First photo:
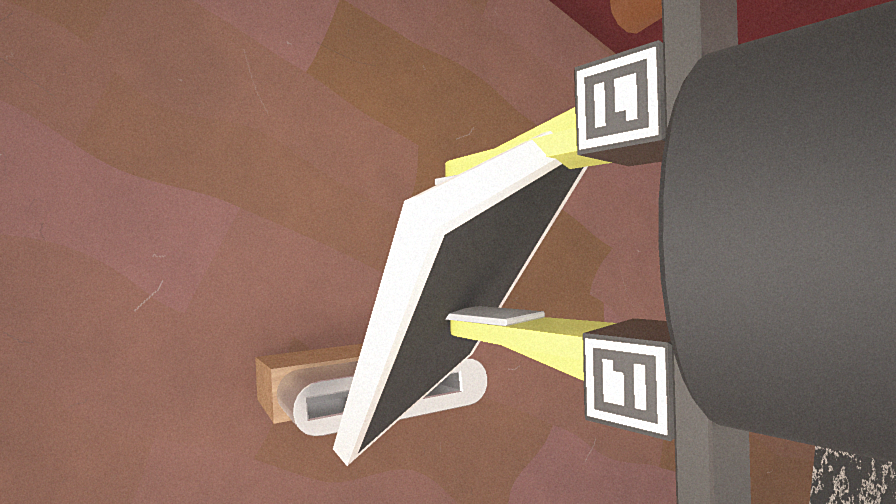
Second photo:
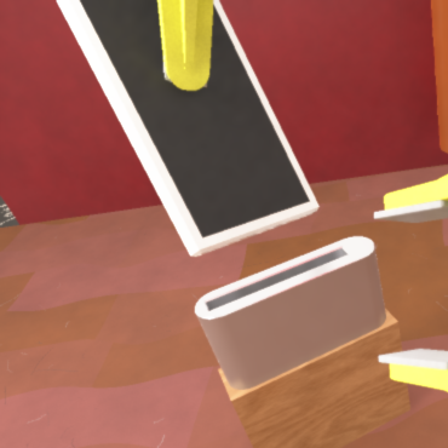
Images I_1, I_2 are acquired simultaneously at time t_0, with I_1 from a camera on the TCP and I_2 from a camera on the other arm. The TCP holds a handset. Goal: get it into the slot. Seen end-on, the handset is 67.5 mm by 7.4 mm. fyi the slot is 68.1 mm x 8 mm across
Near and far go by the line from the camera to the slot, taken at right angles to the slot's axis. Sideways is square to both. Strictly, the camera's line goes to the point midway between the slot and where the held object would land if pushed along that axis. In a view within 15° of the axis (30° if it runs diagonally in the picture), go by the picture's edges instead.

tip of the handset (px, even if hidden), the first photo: x=409, y=397
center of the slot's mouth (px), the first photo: x=390, y=394
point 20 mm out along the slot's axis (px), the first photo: x=408, y=401
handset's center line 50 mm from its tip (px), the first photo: x=445, y=326
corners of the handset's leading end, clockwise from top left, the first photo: x=338, y=450, x=459, y=346, x=467, y=354, x=347, y=461
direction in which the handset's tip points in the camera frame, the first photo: [-0.27, 0.65, 0.71]
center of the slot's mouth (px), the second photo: x=279, y=276
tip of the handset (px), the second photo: x=262, y=231
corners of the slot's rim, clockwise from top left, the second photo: x=205, y=301, x=341, y=246, x=348, y=253, x=209, y=310
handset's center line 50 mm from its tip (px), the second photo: x=209, y=124
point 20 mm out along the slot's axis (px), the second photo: x=267, y=239
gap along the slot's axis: 24 mm
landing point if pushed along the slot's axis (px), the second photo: x=276, y=274
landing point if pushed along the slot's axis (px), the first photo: x=388, y=389

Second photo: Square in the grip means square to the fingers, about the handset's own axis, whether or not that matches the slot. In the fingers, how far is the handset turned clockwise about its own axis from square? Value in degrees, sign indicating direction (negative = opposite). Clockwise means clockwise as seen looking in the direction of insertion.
-30.9

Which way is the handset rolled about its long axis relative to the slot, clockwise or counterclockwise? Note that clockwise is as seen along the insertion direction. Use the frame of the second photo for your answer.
counterclockwise

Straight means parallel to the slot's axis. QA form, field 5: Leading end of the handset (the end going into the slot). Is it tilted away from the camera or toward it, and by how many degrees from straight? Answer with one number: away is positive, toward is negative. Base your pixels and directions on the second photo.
-33.5°

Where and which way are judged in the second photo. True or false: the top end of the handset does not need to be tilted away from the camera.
True

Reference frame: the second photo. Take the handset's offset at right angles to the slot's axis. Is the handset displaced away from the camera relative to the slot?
Yes

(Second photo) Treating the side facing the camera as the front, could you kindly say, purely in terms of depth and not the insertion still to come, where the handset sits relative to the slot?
Behind it
